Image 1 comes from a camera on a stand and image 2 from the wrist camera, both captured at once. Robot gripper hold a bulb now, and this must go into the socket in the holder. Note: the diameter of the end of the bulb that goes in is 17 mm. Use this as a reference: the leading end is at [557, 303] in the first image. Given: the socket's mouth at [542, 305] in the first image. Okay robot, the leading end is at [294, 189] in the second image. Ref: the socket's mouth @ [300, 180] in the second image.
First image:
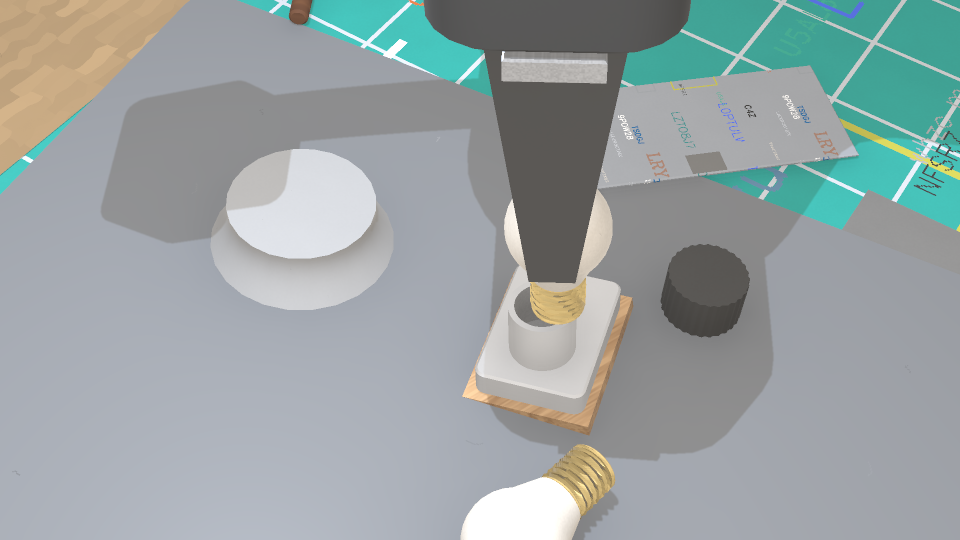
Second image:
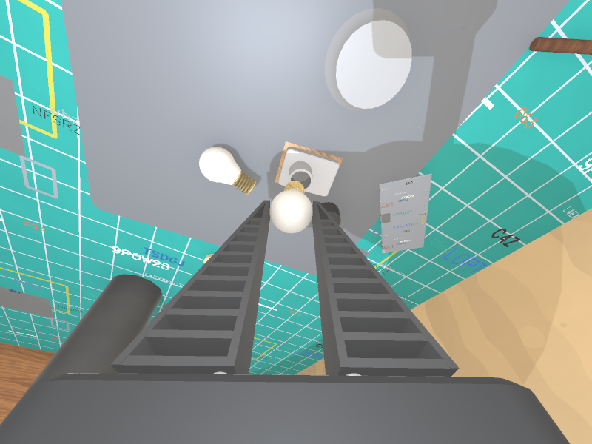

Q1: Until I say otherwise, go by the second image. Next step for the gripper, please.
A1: Swing the bulb's rear end 3.8 degrees right, pivoting on its leading end. Shift the bulb 5.4 mm right and 4.6 mm to the near side. Then slide it straight in.

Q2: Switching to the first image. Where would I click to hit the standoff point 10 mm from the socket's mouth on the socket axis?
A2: [542, 284]

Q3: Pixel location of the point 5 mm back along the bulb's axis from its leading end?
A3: [557, 293]

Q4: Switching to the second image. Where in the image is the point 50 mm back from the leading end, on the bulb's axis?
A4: [289, 222]

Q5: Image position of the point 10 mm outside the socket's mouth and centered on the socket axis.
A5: [301, 185]

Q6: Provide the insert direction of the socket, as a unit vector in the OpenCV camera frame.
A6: [0.00, -0.56, 0.83]

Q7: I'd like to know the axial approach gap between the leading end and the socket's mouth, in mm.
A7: 6.9 mm

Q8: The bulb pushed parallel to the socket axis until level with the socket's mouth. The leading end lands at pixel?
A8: [294, 185]

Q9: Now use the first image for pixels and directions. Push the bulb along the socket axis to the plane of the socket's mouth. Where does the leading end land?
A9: [557, 318]

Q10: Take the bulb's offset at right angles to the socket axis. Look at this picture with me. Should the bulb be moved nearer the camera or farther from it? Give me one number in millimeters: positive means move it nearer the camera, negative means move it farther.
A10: -5.2 mm

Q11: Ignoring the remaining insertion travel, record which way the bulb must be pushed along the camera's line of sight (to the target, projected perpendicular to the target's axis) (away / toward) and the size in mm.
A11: Away, 5.2 mm
